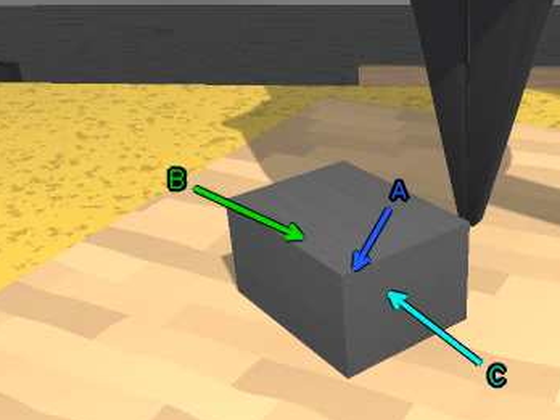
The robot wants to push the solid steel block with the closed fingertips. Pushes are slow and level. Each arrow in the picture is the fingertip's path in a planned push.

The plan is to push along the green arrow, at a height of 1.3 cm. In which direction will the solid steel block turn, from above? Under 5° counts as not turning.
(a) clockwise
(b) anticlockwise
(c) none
c
